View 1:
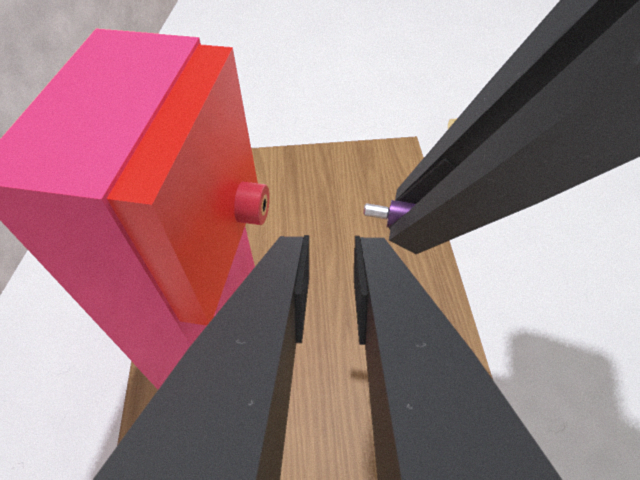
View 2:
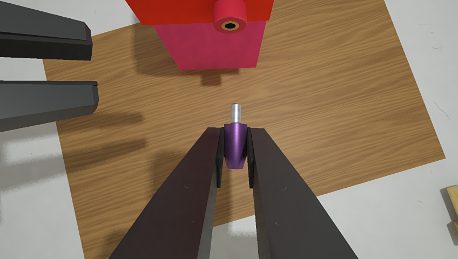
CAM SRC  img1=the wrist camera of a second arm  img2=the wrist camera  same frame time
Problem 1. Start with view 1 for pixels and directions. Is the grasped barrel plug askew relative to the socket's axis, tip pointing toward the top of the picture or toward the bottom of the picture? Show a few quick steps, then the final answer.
Tip at (363,209)
10 mm back along its center line: (386,213)
If it were straight, that would be at (386,212)
The difference has a component of 1.2 px toward the bottom of the picture
At about 2.3 px/mm, that's 1.2 / 2.3 = 0.5 mm
Its rear end leans asin(0.5 / 10) = 3° that way, so its tip points toward the top of the picture
=> up
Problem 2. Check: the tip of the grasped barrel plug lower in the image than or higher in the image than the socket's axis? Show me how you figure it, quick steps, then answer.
Tip at (363,209), socket at (264,205)
Gap along the axis ≈ 44.9 mm
Pushed straight in, it lands at (264,197)
Its miss has a component of 8.0 px toward the top of the picture
Scale that way ≈ 2.22 px/mm
Offset = 8.0 / 2.22 = 3.6 mm
=> higher
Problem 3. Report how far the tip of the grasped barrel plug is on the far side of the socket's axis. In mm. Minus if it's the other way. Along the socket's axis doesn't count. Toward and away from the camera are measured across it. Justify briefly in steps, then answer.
View 1: tip at (363,209), socket at (264,205)
View 2: tip at (236,103), socket at (230,26)
Let g be the gap along the axis, d the offset away from view 1's camera, and s the offset downward in view 1
s ≈ -3.6 mm
In view 1 it looks 43.2 mm out along the axis: 0.97 g + 0.24 d = 43.2
In view 2 it looks 2.0 mm across the axis (right is positive): 0.64 d - 0.77 s = 2.0
Solving: g = 44.8 mm, d = -1.2 mm
=> -1.2
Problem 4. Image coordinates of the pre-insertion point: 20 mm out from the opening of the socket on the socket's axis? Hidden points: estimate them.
(307,210)
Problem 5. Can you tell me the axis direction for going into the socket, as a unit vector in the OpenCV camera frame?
[-0.98, -0.13, 0.12]
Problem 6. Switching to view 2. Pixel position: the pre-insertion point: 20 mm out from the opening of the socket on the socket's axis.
(231,60)
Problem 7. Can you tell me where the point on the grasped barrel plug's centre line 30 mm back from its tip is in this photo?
(235,161)
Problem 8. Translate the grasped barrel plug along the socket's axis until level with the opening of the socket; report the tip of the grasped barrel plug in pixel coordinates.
(233,22)
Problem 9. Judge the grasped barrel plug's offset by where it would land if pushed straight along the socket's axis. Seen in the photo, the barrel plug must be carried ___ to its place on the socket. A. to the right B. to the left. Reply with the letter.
B
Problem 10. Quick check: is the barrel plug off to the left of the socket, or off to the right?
It's off to the right.
